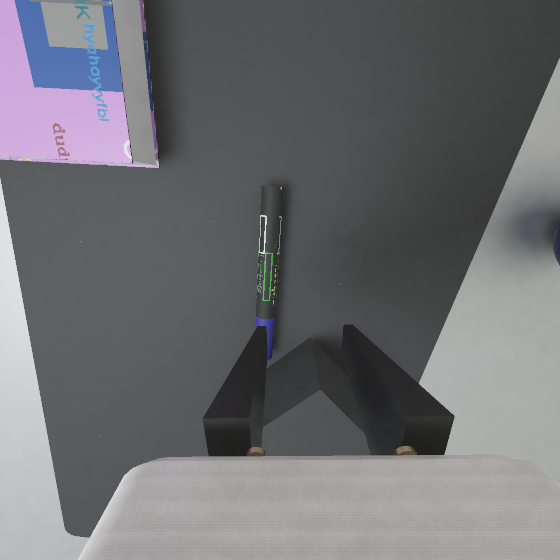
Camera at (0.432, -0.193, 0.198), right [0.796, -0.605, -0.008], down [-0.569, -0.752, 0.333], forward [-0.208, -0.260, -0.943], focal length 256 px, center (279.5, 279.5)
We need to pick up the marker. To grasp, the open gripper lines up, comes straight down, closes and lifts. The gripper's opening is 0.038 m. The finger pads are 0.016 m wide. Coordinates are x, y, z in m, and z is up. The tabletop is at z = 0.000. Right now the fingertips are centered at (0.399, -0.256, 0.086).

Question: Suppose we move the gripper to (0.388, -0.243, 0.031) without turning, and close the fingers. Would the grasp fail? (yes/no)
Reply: yes

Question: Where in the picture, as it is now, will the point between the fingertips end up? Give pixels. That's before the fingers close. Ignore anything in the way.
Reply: (275, 289)

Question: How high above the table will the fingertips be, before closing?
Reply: 0.031 m

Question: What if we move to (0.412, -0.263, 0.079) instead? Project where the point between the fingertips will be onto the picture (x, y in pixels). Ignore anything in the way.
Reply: (331, 326)

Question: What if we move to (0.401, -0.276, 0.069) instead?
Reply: (325, 343)

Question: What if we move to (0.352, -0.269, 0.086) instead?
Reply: (248, 398)

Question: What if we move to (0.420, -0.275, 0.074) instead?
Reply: (354, 330)

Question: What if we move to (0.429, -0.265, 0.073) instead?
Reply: (357, 305)

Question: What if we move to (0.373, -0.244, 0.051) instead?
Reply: (256, 316)

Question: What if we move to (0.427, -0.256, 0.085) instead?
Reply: (351, 307)
